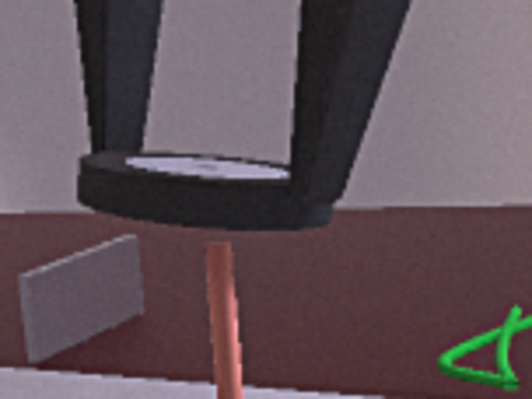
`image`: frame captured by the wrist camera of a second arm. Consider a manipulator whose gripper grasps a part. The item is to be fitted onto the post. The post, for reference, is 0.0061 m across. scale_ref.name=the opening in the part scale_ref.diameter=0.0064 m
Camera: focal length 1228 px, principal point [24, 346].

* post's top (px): [217, 243]
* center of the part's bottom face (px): [202, 209]
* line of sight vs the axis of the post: 80°
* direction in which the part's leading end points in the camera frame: [-0.06, 0.97, 0.25]
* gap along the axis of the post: 8 mm
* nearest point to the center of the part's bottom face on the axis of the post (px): [214, 209]
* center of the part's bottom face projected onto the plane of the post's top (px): [205, 243]
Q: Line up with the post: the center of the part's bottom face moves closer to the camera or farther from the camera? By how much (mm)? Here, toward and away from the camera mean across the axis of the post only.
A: Hard to tell from this view: probably between 15 mm closer and 4 mm farther. A closer look or another angle would help.
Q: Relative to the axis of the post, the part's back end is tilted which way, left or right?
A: right
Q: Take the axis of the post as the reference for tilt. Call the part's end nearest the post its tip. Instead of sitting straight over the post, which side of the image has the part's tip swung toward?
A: Left
